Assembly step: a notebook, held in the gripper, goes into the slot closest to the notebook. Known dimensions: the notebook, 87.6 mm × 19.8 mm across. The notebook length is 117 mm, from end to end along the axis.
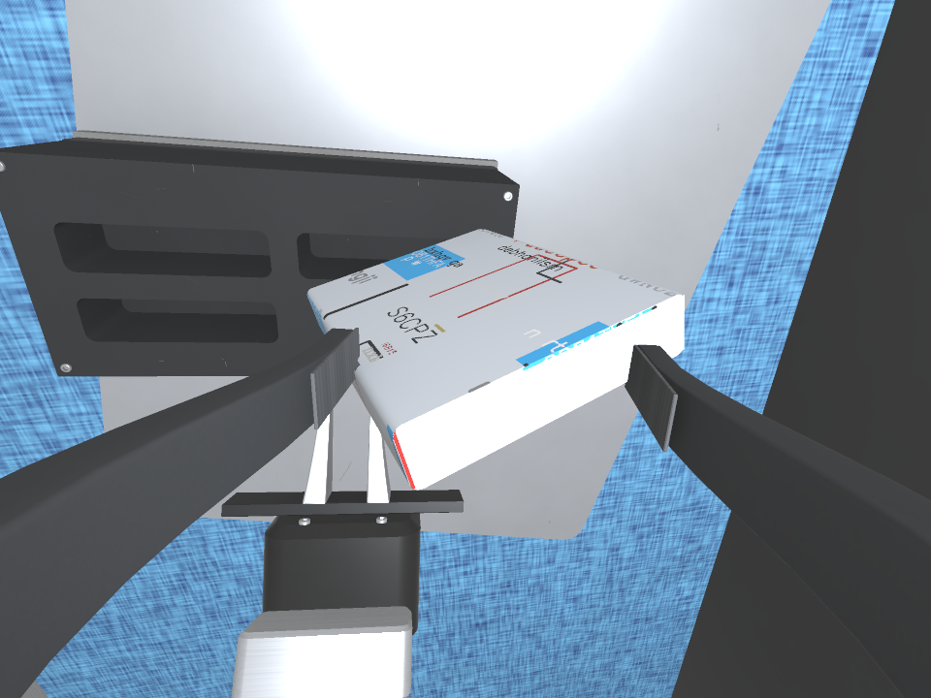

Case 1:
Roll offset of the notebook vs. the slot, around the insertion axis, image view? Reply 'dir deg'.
ccw 17
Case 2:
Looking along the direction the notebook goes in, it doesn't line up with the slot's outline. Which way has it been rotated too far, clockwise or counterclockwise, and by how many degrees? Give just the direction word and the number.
counterclockwise 17
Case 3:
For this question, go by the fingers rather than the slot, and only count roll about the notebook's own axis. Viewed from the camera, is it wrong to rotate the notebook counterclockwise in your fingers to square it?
Yes
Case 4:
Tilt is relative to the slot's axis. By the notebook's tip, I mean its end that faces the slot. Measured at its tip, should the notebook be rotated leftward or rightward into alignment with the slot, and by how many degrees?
Rightward, 18°
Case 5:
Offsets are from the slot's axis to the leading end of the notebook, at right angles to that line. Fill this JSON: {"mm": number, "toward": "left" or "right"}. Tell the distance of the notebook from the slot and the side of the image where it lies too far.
{"mm": 6, "toward": "right"}
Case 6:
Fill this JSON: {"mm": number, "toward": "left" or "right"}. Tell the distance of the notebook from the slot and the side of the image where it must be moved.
{"mm": 6, "toward": "left"}
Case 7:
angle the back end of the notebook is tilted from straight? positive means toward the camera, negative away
+4°
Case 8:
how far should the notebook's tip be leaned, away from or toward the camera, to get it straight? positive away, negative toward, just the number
-4°
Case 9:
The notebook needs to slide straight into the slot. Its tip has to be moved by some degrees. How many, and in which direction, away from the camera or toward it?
4 degrees, toward the camera.
